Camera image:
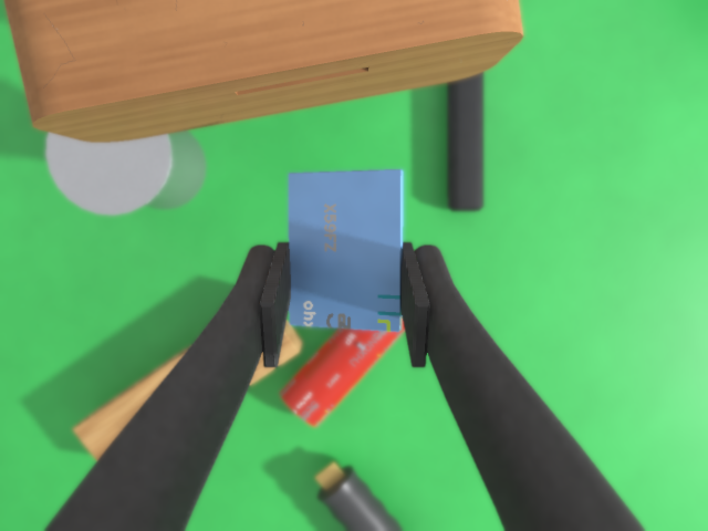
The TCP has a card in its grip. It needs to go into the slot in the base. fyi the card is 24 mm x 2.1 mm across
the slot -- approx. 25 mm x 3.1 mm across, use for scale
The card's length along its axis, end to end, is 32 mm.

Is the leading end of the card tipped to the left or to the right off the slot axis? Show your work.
Leading end at [344, 171]
30 mm back along its center line: [344, 318]
If it were straight, that would be at [369, 315]
The difference has a component of 25.7 px to the left
At about 4.84 px/mm, that's 25.7 / 4.84 = 5.3 mm
Its rear end leans asin(5.3 / 30) = 10° that way, so its leading end points to the right
=> Right

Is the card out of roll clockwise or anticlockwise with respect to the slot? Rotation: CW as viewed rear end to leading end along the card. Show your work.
Across its leading end, its midline runs from [290, 173] to [402, 169]
Matched to the slot, that would run from [284, 171] to [403, 171]
So it's rolled about 20° anticlockwise
=> Anticlockwise

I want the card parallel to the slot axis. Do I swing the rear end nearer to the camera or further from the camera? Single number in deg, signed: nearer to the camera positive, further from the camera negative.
-1

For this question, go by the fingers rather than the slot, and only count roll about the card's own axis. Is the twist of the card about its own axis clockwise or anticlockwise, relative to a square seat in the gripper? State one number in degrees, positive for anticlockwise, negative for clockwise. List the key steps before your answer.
Across its leading end, its midline runs from [290, 173] to [402, 169]
Square in the fingers, that would run from [284, 171] to [403, 171]
So it's rolled about 20° anticlockwise
=> 20

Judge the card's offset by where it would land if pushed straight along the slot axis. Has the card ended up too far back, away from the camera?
Yes

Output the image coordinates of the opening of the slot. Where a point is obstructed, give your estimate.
[302, 81]

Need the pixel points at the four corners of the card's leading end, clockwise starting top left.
[287, 172], [400, 168], [403, 169], [292, 173]

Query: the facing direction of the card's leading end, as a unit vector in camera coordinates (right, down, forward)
[0.00, -1.00, -0.08]

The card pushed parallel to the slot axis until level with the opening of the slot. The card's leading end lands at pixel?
[328, 85]
